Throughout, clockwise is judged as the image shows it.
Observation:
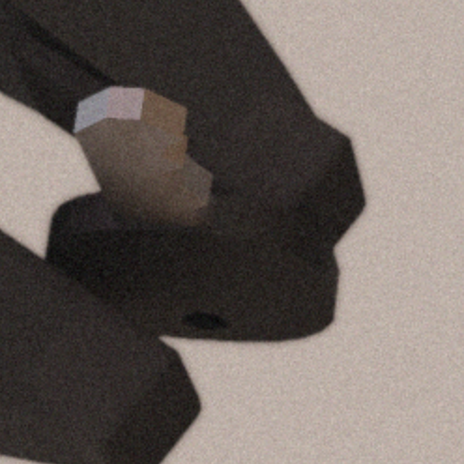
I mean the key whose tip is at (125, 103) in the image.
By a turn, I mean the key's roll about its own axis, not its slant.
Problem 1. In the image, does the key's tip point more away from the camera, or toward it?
toward
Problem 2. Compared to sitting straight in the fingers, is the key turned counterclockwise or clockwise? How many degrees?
31 degrees counterclockwise
